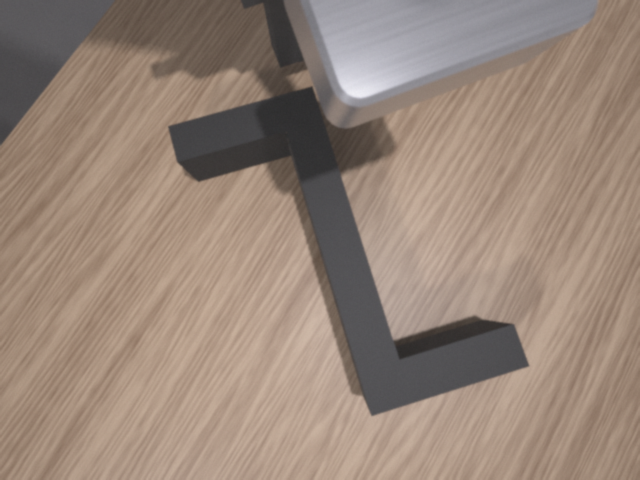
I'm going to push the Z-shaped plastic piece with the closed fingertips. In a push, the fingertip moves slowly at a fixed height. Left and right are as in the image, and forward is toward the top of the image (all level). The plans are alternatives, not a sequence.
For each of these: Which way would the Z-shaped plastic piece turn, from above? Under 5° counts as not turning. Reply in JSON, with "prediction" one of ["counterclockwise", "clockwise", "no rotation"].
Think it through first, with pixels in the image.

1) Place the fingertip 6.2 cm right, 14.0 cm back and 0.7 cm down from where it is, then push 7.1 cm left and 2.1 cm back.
Center of mass: (338, 245)
Path: (414, 305) to (277, 347)
Looking along the push, its line passes 4.1 cm left of the center of mass.
Pushing on the left turns it clockwise.
Answer: {"prediction": "clockwise"}

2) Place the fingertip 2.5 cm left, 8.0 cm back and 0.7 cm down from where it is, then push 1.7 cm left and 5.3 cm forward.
Center of mass: (338, 245)
Path: (251, 194) to (223, 101)
Looking along the push, its line passes 3.6 cm left of the center of mass.
Pushing on the left turns it clockwise.
Answer: {"prediction": "clockwise"}

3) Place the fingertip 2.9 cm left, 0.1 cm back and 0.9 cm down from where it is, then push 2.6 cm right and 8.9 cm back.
Center of mass: (338, 245)
Path: (248, 61) to (292, 211)
Looking along the push, its line passes 1.8 cm right of the center of mass.
Pushing on the right turns it counterclockwise.
Answer: {"prediction": "counterclockwise"}

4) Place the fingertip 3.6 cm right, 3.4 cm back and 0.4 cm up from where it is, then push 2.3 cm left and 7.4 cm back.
Center of mass: (338, 245)
Path: (364, 103) to (321, 241)
Looking along the push, its line passes 0.9 cm right of the center of mass.
Pushing on the right turns it counterclockwise.
Answer: {"prediction": "counterclockwise"}

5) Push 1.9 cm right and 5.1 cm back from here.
Center of mass: (338, 245)
Path: (297, 50) to (331, 138)
Looking along the push, its line passes 1.7 cm left of the center of mass.
The fingertip meets that side 34° from head-on, so it slides along it, and the force ends up near the center of mass.
Answer: {"prediction": "no rotation"}

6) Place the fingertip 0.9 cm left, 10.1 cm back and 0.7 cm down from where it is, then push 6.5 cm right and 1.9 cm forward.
Center of mass: (338, 245)
Path: (279, 231) to (399, 196)
Looking along the push, its line passes 1.7 cm left of the center of mass.
Pushing on the left turns it clockwise.
Answer: {"prediction": "clockwise"}

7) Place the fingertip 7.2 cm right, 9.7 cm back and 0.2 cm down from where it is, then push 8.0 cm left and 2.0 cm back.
Center of mass: (338, 245)
Path: (434, 221) to (280, 259)
The line of the push goes through the center of mass.
That leaves almost no lever to turn it.
Answer: {"prediction": "no rotation"}

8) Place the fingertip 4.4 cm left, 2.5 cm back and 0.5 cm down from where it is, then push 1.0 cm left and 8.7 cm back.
Center of mass: (338, 245)
Path: (218, 97) to (192, 252)
Looking along the push, its line passes 7.6 cm right of the center of mass.
Pushing on the right turns it counterclockwise.
Answer: {"prediction": "counterclockwise"}
